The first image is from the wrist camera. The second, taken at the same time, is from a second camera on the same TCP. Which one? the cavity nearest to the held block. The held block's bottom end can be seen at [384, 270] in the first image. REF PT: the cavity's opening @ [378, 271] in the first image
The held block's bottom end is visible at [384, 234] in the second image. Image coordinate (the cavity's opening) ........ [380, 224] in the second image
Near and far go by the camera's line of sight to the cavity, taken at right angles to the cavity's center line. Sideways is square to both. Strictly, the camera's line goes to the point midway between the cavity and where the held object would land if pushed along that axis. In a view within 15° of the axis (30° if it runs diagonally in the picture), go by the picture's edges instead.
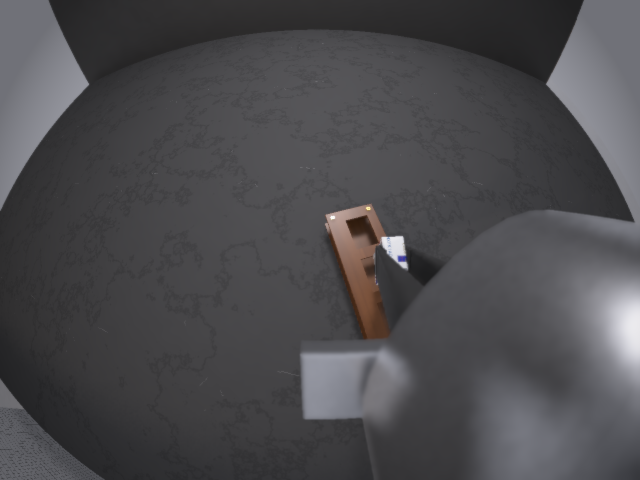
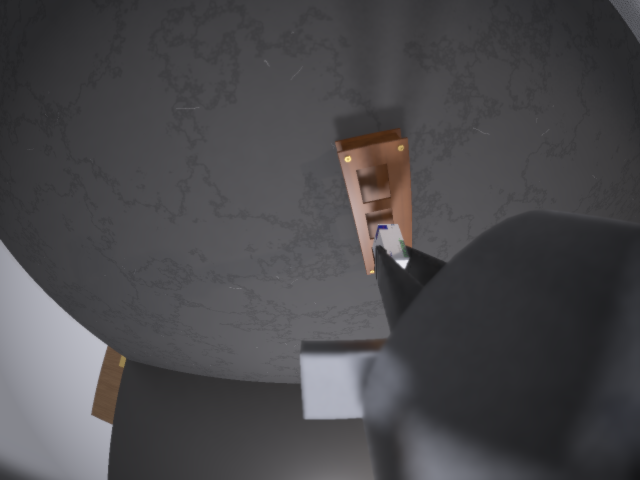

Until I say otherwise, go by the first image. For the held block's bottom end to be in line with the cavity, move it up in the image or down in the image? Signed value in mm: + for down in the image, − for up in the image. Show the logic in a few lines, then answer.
Leading end at [384, 270], cavity at [378, 271]
Gap along the axis ≈ 15.2 mm
Pushed straight in, it lands at [379, 276]
Its miss has a component of 4.7 px down in the image
Scale that way ≈ 1.17 px/mm
Offset = 4.7 / 1.17 = 4.0 mm
=> -4.0
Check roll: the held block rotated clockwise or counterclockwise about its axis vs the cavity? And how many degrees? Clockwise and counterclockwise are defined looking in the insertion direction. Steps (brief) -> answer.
Across its leading end, its midline runs from [375, 270] to [392, 269]
Matched to the cavity, that would run from [376, 272] to [391, 267]
So it's rolled about 16° clockwise
=> Clockwise, 16 degrees
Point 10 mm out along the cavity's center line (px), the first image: [380, 267]
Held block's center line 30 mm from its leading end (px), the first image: [394, 254]
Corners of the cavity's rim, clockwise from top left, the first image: [360, 259], [383, 252], [396, 284], [372, 292]
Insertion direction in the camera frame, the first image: [0.01, 0.45, 0.89]
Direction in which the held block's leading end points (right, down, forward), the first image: [0.01, 0.45, 0.89]
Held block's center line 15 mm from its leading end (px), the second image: [388, 250]
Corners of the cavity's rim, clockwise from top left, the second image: [364, 213], [392, 207], [394, 234], [369, 239]
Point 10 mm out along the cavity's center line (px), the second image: [383, 233]
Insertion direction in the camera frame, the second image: [-0.03, -0.72, 0.69]
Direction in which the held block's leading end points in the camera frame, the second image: [-0.03, -0.72, 0.69]
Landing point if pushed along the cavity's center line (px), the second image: [380, 220]
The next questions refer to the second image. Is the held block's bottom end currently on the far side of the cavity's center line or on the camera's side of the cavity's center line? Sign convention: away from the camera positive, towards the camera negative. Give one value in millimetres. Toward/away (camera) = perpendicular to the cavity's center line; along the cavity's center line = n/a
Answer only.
-4.1
